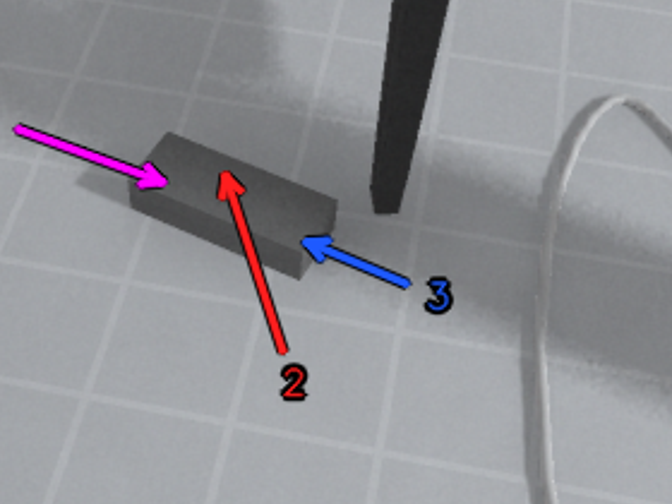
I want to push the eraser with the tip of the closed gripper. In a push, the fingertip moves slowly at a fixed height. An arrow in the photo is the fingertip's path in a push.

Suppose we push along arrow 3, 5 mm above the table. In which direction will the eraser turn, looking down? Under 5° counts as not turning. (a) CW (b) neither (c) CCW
b
